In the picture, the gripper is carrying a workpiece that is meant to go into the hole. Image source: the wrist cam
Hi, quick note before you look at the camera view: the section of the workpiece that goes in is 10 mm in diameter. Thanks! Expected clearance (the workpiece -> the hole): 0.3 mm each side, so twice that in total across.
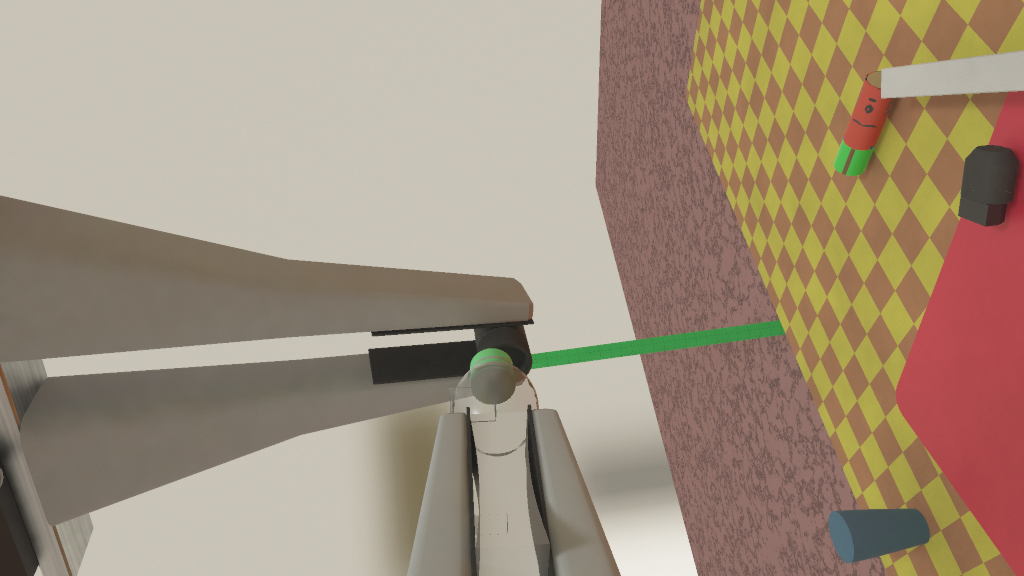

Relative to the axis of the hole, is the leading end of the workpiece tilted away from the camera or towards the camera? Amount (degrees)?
away, 1.1 degrees
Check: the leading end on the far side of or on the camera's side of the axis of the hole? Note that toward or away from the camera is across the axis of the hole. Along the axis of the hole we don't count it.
camera's side
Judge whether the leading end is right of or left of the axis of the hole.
left
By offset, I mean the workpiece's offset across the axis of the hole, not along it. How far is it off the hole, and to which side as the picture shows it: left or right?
3.5 mm to the left
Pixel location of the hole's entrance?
(505, 364)
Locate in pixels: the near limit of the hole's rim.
(502, 346)
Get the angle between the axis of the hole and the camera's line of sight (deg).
35.4 degrees
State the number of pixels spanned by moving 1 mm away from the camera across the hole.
3.4
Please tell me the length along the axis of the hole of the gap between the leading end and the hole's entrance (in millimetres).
2.4 mm
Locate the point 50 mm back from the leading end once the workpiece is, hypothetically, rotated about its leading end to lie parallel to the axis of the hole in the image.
(518, 532)
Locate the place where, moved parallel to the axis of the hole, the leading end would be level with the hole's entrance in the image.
(490, 359)
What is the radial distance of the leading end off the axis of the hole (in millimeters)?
4.2 mm
